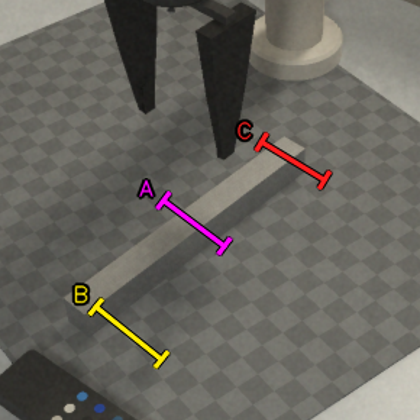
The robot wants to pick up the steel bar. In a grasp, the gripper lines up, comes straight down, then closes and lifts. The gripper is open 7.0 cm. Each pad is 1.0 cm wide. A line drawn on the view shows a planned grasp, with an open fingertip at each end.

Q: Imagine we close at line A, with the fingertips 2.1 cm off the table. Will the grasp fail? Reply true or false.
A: false
